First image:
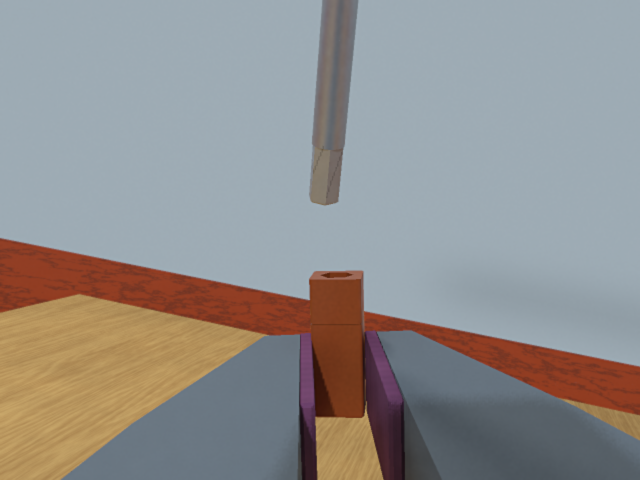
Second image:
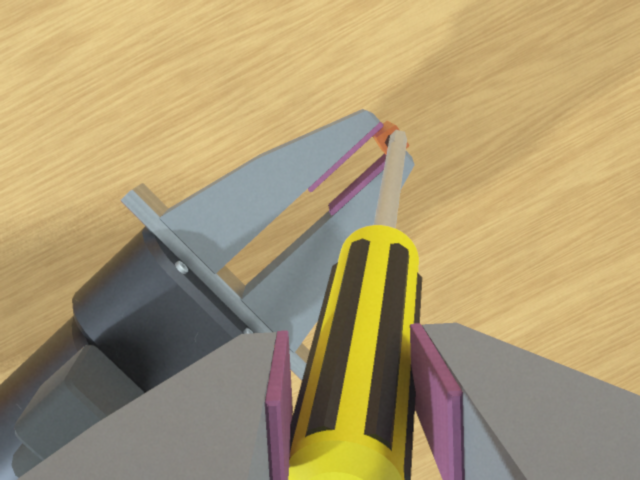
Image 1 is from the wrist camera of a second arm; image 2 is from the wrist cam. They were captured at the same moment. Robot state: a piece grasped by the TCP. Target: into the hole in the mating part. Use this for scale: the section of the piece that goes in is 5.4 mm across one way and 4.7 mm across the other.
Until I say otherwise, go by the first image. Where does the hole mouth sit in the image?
[336, 274]
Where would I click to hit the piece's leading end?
[323, 200]
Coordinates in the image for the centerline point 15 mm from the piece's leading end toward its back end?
[330, 114]
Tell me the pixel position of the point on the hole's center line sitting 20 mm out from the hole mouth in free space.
[333, 157]
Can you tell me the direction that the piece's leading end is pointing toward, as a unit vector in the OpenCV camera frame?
[-0.08, 0.89, 0.45]
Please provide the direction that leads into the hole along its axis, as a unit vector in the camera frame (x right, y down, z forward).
[0.03, 0.99, 0.13]
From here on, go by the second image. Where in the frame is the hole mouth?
[393, 142]
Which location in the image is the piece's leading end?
[398, 137]
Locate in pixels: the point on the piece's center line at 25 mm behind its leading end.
[393, 170]
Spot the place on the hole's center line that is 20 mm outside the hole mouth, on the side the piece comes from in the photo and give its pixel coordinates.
[400, 148]
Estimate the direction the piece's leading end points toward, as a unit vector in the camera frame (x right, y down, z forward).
[0.16, -0.50, 0.85]
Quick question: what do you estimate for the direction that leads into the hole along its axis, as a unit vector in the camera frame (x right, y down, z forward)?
[-0.02, -0.23, 0.97]
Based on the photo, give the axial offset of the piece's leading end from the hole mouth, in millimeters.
12.7
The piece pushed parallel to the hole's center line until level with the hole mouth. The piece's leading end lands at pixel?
[393, 133]
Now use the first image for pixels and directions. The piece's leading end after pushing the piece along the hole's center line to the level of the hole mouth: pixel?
[325, 273]
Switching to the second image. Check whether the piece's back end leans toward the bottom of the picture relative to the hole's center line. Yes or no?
yes
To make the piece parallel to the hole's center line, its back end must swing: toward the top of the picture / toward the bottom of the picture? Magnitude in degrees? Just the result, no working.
17 degrees up
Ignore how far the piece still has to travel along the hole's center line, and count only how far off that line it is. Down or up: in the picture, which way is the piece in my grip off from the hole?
up
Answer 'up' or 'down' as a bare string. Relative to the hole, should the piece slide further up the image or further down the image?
down
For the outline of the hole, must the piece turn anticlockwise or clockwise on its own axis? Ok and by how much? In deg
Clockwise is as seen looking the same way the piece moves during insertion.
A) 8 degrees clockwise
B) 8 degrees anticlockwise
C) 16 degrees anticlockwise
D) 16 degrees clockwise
C
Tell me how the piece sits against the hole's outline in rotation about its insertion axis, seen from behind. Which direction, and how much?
Clockwise, 16 degrees
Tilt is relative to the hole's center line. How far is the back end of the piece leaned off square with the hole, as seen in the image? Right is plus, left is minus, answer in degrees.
-10°
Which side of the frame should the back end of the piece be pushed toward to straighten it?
Right
